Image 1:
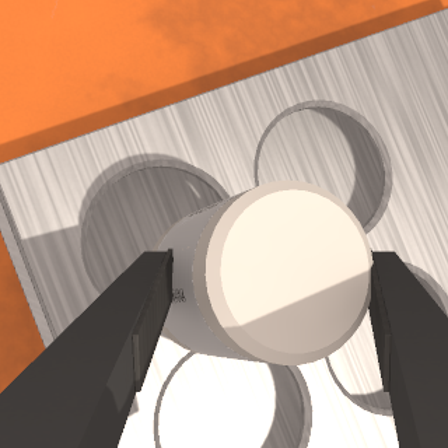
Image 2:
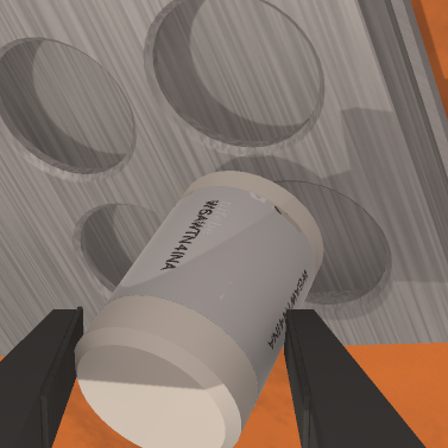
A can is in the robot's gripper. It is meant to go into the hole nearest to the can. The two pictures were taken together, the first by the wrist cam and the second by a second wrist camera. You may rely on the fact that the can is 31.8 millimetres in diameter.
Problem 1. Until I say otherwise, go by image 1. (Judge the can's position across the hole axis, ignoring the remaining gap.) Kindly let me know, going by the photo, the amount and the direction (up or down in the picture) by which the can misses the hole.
Down, 9.5 mm

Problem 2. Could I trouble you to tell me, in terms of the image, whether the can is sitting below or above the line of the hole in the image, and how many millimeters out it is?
Below, 9.5 mm

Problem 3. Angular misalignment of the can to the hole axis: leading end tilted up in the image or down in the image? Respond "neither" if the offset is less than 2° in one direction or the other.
neither

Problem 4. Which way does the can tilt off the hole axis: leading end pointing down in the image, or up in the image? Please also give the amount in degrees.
down, 1°

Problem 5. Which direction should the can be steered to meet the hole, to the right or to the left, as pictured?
It should be steered to the left.

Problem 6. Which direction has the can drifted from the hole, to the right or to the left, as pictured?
It has drifted to the right.
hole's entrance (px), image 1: (164, 239)
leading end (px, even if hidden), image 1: (213, 281)
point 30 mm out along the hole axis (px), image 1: (194, 228)
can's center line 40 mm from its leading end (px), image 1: (279, 272)
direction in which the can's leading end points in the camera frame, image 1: [-0.39, 0.21, 0.89]
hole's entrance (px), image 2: (305, 250)
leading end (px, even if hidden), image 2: (253, 227)
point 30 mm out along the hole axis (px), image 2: (264, 349)
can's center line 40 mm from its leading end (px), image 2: (170, 368)
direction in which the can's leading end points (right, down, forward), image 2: [0.39, -0.57, 0.72]
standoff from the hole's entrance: 7.4 mm
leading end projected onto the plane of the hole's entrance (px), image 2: (263, 206)
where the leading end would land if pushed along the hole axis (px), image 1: (205, 282)

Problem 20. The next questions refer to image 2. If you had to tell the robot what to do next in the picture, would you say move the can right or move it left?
I'd say move it right.

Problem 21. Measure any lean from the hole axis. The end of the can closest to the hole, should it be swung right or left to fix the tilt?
It should be swung left.

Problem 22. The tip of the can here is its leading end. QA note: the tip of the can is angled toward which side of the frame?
Right
